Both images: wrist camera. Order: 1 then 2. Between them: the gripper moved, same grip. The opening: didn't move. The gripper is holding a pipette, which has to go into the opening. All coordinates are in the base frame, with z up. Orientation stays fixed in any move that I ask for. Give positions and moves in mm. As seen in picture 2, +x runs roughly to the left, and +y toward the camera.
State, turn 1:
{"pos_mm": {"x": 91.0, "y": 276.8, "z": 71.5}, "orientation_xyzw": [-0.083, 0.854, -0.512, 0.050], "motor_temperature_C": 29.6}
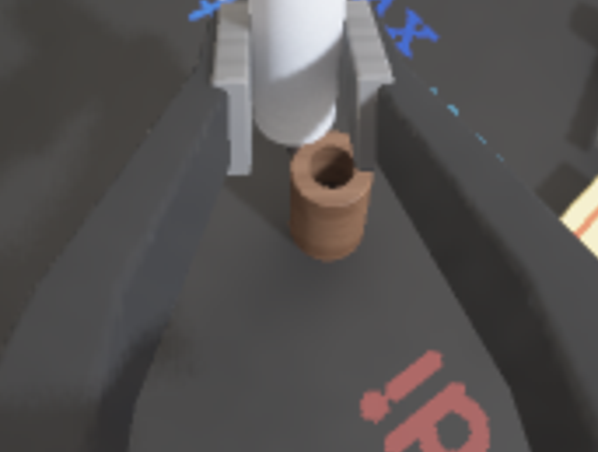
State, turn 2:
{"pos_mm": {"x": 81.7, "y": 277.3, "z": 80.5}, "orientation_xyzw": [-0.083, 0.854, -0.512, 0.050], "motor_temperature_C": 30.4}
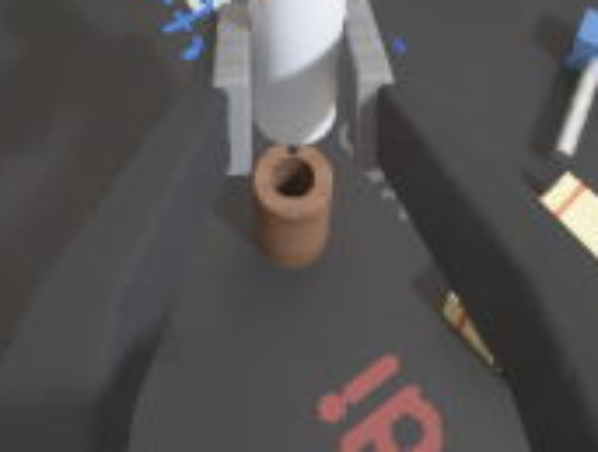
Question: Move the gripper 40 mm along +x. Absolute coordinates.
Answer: {"x": 121.7, "y": 277.3, "z": 80.5}
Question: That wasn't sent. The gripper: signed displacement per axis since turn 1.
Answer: {"x": -9.3, "y": 0.5, "z": 9.0}
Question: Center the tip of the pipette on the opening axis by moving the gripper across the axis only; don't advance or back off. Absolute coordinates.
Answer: {"x": 81.5, "y": 277.5, "z": 80.5}
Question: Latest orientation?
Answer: [-0.083, 0.854, -0.512, 0.050]
